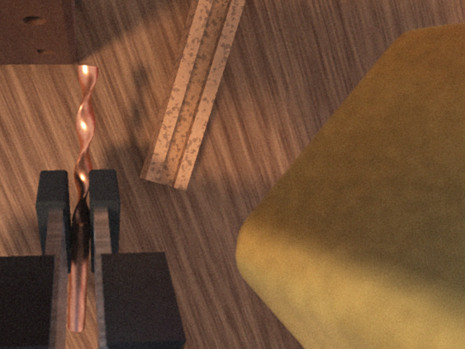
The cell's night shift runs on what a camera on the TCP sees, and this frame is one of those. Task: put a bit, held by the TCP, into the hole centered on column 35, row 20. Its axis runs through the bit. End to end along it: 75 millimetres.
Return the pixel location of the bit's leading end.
[88, 66]

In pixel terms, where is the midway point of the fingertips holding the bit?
[79, 206]

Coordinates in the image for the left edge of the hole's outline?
[22, 20]

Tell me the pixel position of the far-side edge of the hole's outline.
[35, 24]

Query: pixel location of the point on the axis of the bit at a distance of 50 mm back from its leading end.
[79, 251]

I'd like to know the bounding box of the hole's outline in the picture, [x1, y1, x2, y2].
[22, 16, 47, 24]

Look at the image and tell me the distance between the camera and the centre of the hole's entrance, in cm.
10.7 cm

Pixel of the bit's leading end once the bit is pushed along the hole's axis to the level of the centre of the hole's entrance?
[87, 25]

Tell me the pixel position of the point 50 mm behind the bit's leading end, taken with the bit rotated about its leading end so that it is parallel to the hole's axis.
[92, 255]

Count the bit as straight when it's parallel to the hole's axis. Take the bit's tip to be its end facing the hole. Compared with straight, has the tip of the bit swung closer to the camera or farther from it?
closer

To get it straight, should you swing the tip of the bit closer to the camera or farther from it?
farther

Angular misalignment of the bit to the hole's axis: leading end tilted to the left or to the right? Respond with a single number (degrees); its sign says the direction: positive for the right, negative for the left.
+4

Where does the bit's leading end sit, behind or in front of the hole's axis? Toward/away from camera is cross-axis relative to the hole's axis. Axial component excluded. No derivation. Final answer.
behind
